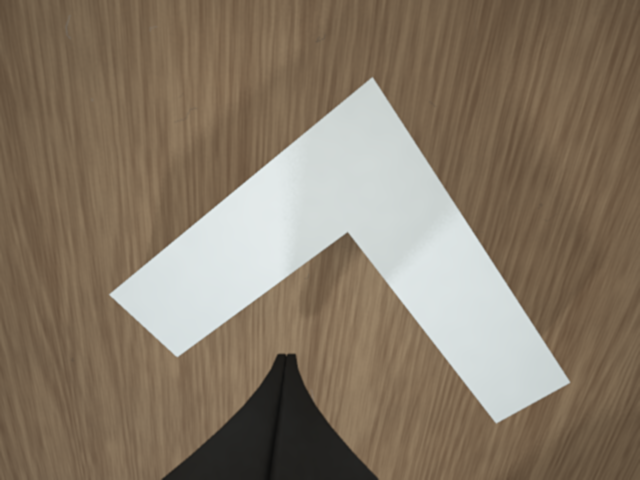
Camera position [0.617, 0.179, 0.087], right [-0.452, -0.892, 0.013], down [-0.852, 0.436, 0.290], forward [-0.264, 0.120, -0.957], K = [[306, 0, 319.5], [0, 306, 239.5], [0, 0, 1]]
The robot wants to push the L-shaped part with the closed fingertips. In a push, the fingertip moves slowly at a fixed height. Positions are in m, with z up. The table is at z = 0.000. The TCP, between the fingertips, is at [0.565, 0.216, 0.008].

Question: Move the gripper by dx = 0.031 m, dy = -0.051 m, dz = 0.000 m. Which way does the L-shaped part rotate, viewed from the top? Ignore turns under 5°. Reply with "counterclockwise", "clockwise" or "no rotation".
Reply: no rotation

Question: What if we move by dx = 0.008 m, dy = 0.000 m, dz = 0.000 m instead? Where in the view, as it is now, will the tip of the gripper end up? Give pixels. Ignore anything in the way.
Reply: [273, 341]
